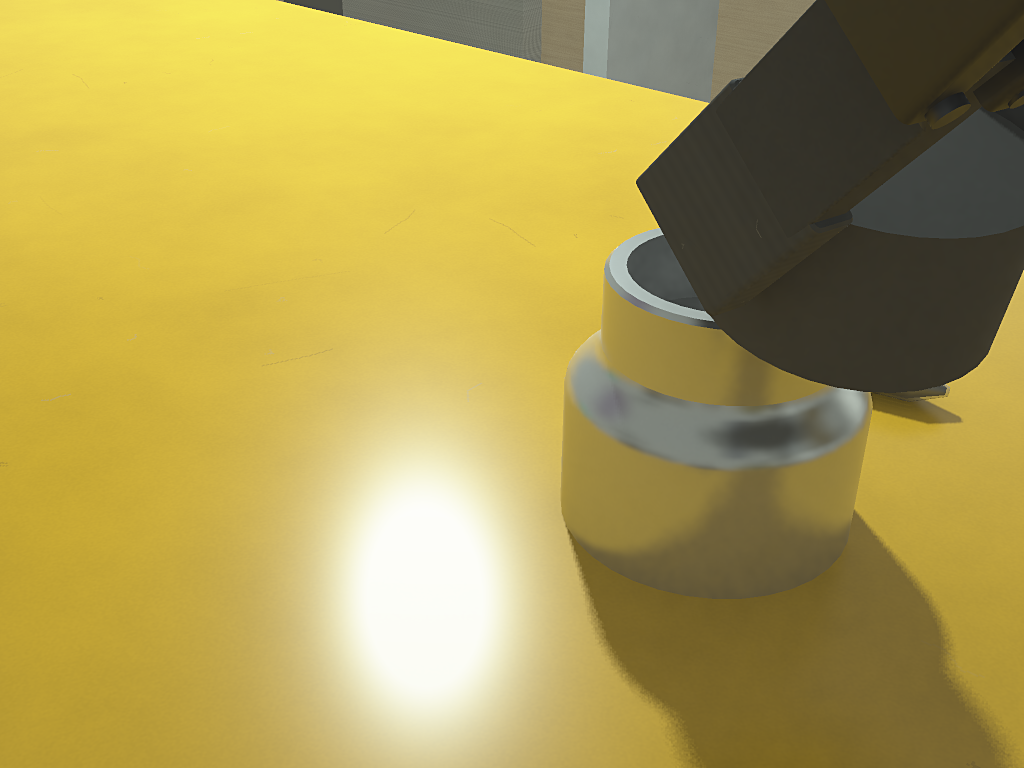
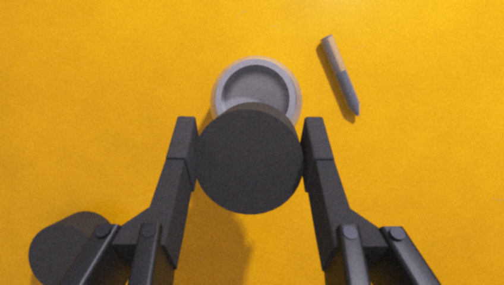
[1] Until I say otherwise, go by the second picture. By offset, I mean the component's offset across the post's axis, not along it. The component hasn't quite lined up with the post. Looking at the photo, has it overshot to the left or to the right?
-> It has overshot to the left.
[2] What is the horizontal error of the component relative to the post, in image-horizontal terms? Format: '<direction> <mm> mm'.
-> left 1.1 mm
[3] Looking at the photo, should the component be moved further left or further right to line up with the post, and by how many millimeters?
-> Further right, 1.1 mm
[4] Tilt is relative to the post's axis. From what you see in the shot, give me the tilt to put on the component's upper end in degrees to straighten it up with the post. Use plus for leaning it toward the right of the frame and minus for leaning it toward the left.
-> 4°
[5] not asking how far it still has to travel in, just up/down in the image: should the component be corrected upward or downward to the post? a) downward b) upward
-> b
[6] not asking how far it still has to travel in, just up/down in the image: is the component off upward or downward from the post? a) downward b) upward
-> a
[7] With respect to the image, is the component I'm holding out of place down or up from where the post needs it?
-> down
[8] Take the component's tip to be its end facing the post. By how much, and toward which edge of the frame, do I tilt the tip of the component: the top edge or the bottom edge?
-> 10° toward the bottom edge
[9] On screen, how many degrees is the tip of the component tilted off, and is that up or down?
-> 10°, up
